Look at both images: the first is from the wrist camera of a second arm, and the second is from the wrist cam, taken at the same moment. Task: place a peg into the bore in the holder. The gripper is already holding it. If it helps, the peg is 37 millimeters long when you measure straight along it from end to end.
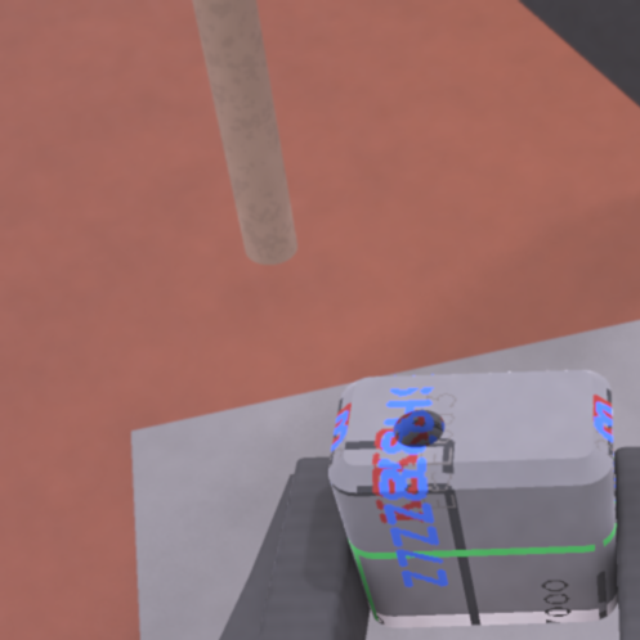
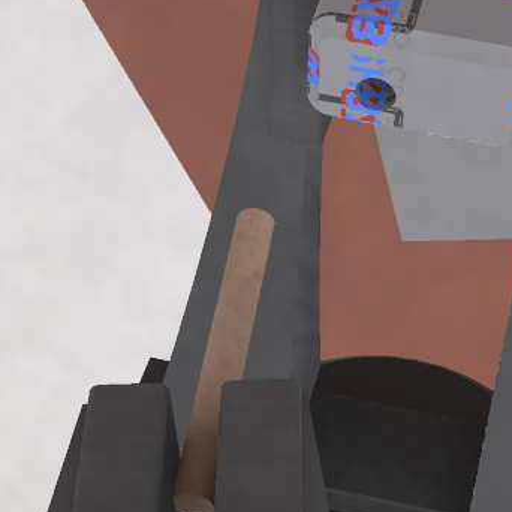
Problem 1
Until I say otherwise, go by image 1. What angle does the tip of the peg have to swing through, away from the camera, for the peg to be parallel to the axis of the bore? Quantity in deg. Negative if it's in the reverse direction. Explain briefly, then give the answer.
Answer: If it were straight, the peg would be seen about 52° from end-on
It's seen about 50° from end-on
Its rear end leans 52 - 50 = 2° nearer to the camera, so its tip points further from the camera
Answer: -2
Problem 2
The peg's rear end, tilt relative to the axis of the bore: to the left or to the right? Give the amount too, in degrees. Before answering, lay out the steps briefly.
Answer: Tip at (271, 247)
20 mm back along its center line: (229, 25)
If it were straight, that would be at (203, 22)
The difference has a component of 24.8 px to the right
At about 14.9 px/mm, that's 24.8 / 14.9 = 1.7 mm
Its rear end leans asin(1.7 / 20) = 5° that way, so its tip points to the left
Answer: 5° right
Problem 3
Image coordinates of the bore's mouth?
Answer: (419, 428)
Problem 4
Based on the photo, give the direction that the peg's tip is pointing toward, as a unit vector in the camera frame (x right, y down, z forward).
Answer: [-0.07, 0.64, 0.77]
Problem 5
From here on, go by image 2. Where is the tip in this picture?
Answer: (255, 221)
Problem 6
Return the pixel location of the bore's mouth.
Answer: (375, 94)
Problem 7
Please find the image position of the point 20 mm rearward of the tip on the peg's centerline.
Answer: (223, 364)
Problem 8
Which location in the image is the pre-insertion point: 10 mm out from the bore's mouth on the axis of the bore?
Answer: (357, 151)
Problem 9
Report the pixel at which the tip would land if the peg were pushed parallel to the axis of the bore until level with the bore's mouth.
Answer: (304, 85)
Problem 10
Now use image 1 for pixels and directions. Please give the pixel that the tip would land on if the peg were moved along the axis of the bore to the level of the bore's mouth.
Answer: (328, 436)
